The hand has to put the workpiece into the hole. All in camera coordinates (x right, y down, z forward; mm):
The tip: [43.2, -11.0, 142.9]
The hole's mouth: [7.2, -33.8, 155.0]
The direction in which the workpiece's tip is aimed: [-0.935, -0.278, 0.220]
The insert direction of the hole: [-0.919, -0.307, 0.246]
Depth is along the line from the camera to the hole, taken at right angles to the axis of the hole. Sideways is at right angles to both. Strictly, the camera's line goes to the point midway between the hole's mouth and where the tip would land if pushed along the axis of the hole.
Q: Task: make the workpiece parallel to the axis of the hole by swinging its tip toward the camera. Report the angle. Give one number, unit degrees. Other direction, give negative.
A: -1.8

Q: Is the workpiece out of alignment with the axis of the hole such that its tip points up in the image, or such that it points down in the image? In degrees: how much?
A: 1.5° down

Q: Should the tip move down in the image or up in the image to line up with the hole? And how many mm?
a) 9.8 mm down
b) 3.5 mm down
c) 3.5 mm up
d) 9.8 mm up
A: d

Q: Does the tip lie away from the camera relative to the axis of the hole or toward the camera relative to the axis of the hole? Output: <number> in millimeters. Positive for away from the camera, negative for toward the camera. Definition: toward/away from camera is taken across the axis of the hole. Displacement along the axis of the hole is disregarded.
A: -3.5
